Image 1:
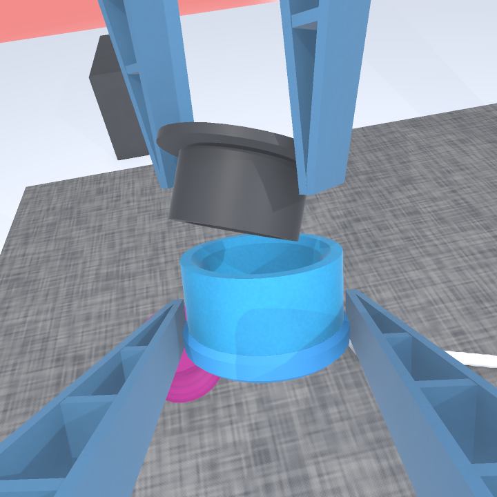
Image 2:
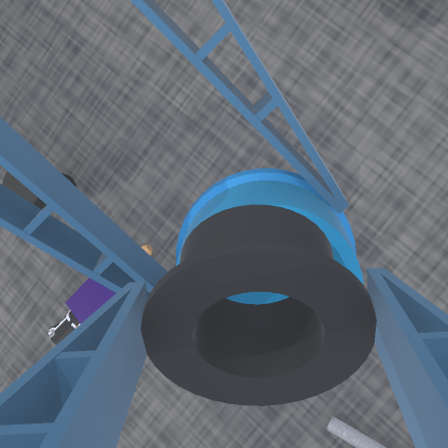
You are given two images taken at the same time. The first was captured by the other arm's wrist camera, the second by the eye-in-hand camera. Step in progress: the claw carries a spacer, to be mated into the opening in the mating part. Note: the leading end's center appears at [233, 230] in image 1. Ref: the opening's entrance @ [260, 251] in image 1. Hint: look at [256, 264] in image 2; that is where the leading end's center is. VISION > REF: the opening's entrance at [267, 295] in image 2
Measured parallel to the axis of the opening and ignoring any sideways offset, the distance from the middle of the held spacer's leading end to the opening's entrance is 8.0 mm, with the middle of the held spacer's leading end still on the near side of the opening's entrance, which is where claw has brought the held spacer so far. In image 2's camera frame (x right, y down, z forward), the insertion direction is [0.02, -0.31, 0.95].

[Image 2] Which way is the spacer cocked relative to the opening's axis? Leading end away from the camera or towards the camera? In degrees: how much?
Towards, 20 degrees
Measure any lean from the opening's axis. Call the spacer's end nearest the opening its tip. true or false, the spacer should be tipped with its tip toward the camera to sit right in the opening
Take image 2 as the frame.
false
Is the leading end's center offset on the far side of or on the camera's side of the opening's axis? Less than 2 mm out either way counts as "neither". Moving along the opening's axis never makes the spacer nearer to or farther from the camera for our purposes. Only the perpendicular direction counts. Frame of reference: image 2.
Camera's side
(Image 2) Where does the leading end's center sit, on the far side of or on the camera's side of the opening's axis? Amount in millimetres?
Camera's side, 10.7 mm
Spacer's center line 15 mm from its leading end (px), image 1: [244, 165]
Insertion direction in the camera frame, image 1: [0.07, 0.96, 0.26]
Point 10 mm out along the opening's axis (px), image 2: [268, 318]
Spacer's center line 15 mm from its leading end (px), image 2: [258, 324]
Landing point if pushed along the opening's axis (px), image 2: [256, 249]
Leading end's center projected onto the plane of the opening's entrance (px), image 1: [236, 263]
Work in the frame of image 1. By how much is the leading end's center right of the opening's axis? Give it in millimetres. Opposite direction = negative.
-6.0
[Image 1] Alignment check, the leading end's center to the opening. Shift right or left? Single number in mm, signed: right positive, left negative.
+6.0
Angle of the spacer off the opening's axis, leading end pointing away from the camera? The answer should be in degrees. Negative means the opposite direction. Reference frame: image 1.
-15
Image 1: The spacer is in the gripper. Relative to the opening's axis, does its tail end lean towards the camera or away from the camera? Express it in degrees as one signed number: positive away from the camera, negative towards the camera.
+15
